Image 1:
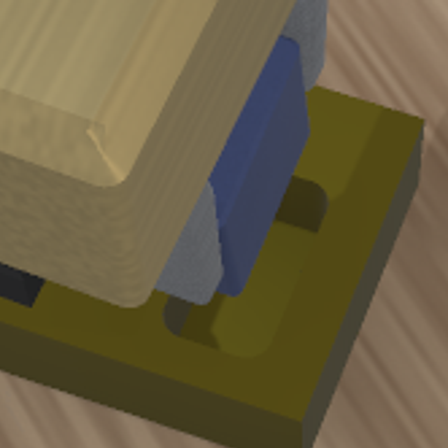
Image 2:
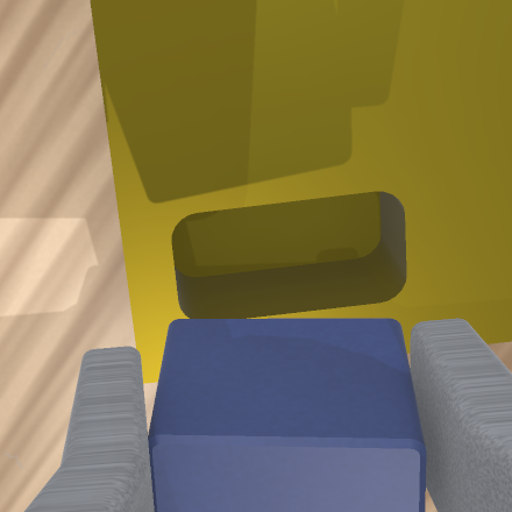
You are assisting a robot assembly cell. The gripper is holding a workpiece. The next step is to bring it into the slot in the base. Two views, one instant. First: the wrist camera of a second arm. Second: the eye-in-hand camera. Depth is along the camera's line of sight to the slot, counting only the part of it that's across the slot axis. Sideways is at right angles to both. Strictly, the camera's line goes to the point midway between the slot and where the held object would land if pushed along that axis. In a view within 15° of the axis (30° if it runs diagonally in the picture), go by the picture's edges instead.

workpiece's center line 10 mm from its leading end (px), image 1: (229, 168)

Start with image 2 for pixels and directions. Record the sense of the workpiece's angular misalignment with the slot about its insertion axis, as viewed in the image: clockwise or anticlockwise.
clockwise

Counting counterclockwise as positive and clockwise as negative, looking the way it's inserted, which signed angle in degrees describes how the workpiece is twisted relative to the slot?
-2°
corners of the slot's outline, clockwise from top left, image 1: (231, 155), (335, 188), (262, 364), (154, 329)
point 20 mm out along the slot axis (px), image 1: (241, 185)
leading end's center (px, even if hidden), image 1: (236, 199)
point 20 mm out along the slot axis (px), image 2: (317, 328)
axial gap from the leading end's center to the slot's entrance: 24.2 mm
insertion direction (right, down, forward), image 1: [0.00, 0.32, 0.95]

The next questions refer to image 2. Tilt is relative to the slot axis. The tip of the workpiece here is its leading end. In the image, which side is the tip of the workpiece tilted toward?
Right

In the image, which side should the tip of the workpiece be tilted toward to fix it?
Left
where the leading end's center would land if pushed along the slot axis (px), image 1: (243, 286)
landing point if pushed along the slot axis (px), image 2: (256, 271)
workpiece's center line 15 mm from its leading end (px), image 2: (284, 433)
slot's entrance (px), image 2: (290, 258)
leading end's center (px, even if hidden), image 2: (284, 360)
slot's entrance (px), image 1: (246, 257)
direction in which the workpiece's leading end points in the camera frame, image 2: [0.15, -0.37, 0.92]
